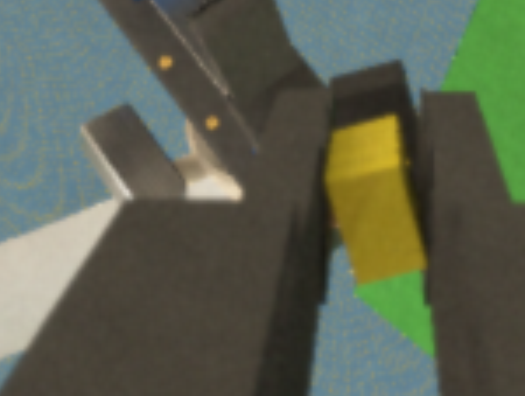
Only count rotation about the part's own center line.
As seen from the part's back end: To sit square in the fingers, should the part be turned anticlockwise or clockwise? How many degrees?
16° clockwise
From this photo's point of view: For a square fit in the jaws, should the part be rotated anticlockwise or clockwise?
Clockwise
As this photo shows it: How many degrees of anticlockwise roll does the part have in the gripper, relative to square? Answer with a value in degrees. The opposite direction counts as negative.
16
